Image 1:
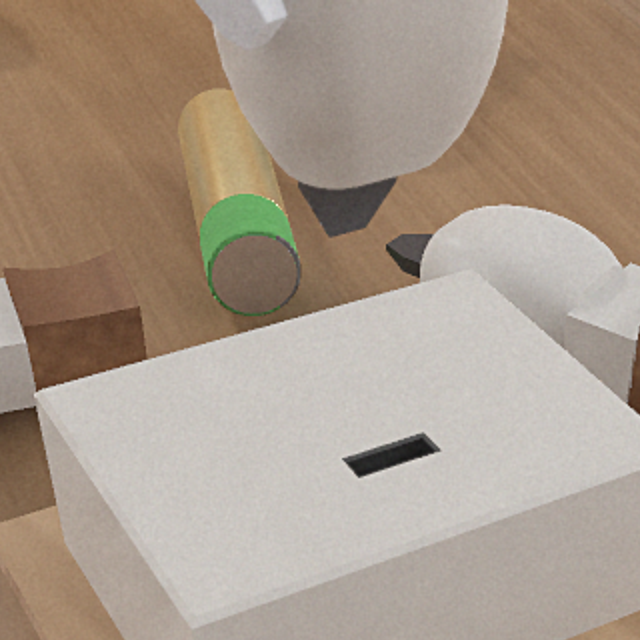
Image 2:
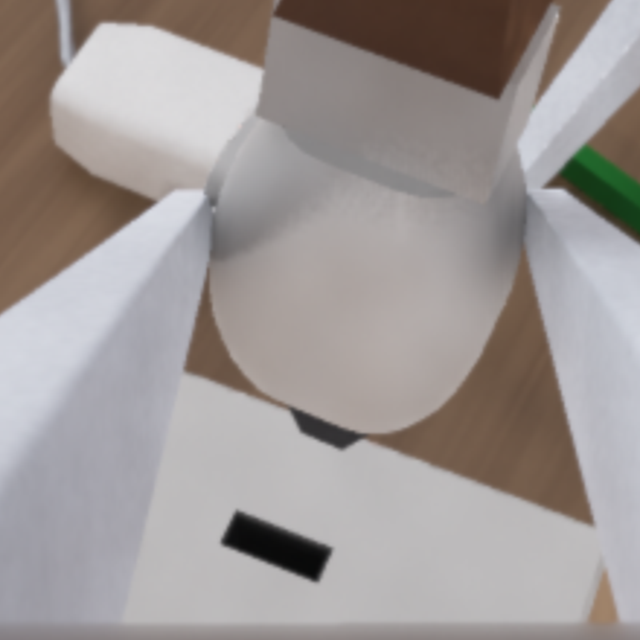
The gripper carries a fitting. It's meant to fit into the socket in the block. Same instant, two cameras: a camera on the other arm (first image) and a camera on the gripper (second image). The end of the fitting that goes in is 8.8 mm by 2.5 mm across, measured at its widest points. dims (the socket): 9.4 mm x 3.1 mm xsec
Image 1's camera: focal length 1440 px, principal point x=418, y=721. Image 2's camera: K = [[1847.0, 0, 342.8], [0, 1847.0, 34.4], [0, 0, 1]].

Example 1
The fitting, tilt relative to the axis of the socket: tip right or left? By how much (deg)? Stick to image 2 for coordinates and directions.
Left, 6°
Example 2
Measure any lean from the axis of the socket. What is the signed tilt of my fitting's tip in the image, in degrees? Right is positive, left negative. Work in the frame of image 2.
-6°
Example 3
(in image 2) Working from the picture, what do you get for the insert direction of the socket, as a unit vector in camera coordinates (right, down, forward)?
[-0.04, 0.66, 0.75]
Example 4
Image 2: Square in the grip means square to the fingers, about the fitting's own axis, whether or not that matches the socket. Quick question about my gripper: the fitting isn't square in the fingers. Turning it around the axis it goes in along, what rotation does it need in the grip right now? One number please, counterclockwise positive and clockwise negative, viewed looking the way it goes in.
22°
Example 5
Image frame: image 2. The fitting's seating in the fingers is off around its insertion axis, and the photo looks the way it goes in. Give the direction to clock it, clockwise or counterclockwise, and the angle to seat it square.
counterclockwise, 22°
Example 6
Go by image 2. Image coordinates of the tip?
x=324, y=437
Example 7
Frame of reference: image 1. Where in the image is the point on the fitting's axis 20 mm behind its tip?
x=356, y=30
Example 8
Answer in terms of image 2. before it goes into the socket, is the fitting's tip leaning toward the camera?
yes
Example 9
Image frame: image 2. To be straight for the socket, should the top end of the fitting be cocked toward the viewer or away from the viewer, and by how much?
Toward the viewer, 10°
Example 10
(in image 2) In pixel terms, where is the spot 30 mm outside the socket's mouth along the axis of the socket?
x=282, y=385
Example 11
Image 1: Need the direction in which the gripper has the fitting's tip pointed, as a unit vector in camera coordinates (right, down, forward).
[-0.09, 0.53, 0.84]
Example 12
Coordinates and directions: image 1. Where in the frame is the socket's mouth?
x=391, y=454
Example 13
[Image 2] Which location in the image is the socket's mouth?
x=276, y=546
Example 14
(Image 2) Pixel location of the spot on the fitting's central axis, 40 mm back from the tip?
x=403, y=75
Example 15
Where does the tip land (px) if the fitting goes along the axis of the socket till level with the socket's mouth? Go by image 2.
x=313, y=575
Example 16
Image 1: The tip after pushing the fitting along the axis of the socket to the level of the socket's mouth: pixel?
x=350, y=460
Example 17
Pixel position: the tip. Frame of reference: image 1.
x=345, y=229
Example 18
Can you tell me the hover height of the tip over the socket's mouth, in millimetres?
26.5 mm
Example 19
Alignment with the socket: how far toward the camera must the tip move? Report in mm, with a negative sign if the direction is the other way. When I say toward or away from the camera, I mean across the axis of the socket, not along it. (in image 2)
-2.7
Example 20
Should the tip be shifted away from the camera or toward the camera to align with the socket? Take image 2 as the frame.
Away
